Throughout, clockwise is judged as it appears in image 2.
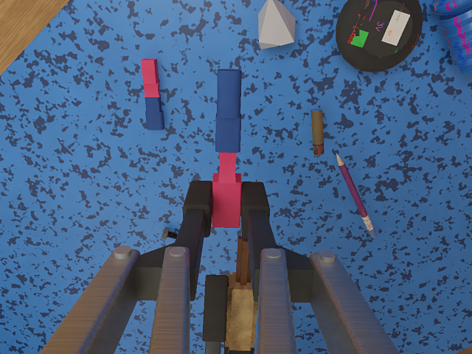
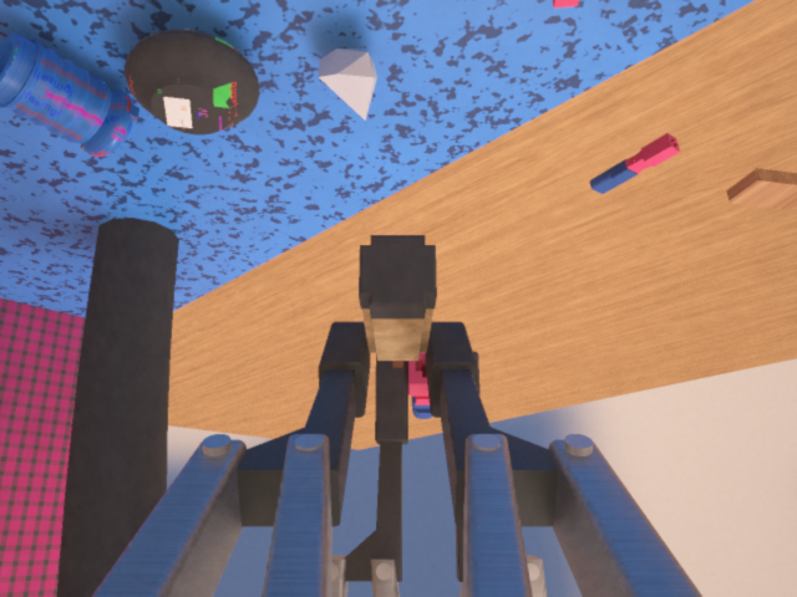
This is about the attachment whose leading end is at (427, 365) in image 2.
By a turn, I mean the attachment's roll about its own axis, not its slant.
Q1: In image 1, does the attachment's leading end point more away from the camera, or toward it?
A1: Away
